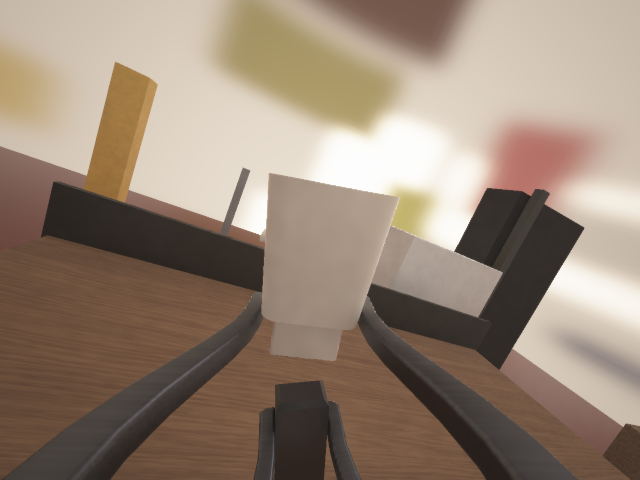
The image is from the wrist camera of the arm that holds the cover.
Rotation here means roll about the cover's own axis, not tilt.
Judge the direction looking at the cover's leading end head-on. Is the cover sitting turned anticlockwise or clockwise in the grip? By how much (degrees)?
Clockwise, 4 degrees
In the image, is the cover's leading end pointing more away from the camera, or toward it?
Away
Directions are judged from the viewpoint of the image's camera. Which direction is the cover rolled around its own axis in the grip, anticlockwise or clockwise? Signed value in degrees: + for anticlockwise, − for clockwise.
+4
